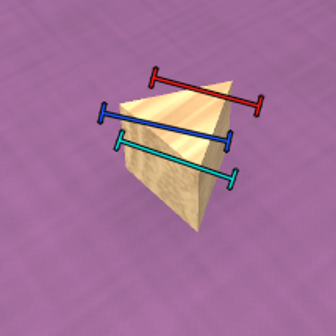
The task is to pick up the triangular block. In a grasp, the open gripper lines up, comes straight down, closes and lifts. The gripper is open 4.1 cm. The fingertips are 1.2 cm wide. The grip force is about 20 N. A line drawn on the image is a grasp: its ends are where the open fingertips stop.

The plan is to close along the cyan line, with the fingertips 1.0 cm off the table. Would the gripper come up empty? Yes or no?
No
